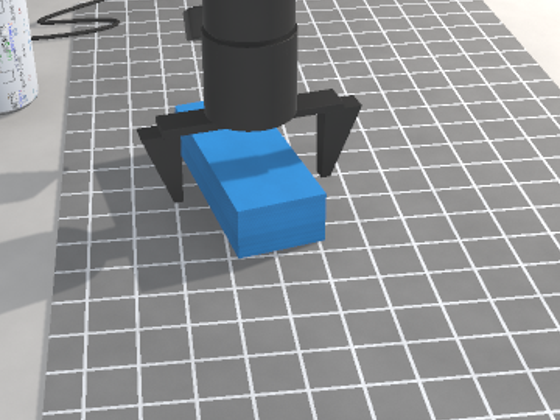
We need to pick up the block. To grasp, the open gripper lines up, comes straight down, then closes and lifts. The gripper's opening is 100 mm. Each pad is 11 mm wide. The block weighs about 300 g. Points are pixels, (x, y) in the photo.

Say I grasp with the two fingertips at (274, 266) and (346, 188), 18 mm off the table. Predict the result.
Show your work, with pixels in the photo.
Way in: clear.
The fingers overlap it by 19 mm from their tips.
They meet a corner or a slope.
That's too steep for friction to hold.
Answer: It slips out as the fingers close.
